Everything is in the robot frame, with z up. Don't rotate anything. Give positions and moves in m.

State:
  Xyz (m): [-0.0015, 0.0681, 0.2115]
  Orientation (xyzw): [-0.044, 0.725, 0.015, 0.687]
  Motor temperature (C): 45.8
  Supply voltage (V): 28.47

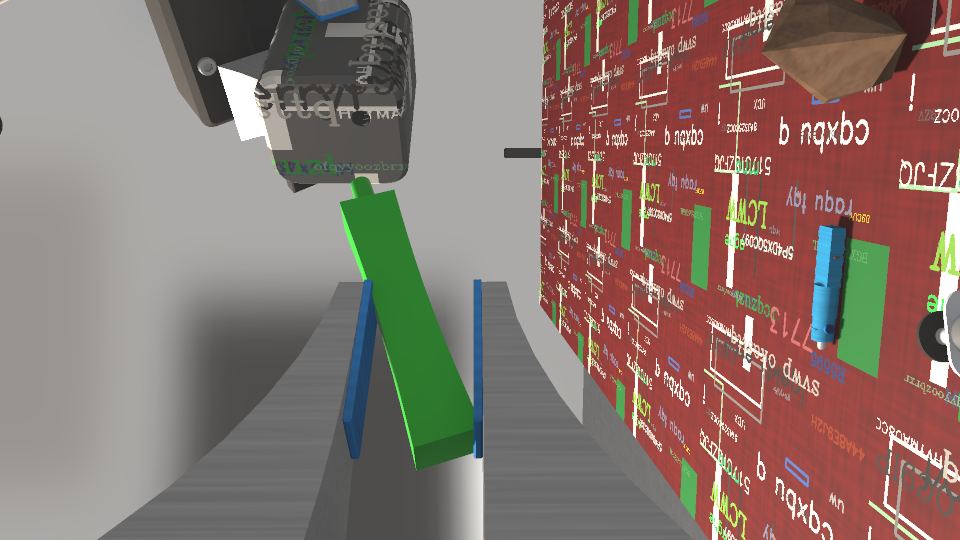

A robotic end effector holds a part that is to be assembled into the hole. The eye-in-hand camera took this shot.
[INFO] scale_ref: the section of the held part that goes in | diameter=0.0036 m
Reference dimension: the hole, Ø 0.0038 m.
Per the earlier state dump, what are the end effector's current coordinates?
[-0.0015, 0.0681, 0.2115]

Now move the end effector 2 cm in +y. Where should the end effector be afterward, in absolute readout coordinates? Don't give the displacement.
[-0.0015, 0.0881, 0.2115]
